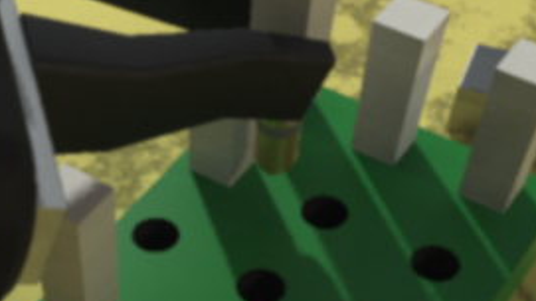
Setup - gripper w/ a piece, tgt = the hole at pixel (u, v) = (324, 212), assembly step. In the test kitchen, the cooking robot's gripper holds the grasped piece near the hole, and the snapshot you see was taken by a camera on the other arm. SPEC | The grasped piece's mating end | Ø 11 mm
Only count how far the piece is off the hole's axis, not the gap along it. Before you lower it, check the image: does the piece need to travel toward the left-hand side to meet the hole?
No
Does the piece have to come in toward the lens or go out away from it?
in
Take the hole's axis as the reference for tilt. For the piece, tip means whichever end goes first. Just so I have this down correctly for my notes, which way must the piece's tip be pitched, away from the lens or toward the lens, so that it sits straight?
Toward
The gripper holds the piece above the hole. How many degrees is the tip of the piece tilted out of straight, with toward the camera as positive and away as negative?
-4°
